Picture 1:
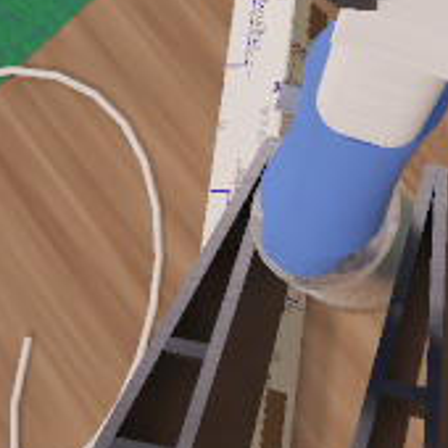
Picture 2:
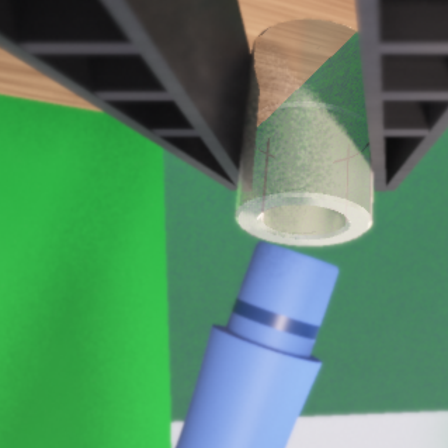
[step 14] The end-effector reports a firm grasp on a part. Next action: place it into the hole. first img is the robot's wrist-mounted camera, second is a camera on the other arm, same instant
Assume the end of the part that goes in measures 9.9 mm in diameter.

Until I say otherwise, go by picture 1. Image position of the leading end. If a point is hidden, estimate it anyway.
(307, 232)

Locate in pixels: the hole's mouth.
(324, 211)

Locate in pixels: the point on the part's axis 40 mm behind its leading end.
(386, 62)

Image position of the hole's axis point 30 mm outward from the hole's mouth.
(254, 154)

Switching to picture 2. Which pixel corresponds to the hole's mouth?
(303, 223)

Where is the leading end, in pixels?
(298, 253)

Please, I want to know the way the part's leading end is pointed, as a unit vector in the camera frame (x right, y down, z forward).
[0.32, -0.93, 0.21]

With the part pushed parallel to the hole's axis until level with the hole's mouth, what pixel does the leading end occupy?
(301, 213)

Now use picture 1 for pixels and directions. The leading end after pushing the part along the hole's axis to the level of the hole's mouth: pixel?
(317, 240)

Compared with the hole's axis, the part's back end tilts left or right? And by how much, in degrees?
Right, 21 deg

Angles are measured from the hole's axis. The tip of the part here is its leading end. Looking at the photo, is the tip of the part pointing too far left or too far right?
It's pointing too far left.

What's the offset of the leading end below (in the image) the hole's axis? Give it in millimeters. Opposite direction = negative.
3.0

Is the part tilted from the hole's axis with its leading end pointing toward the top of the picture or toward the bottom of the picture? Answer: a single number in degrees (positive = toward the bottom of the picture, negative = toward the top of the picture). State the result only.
12

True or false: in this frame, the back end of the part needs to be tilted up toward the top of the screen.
False

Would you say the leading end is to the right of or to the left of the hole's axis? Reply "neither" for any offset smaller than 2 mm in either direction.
neither
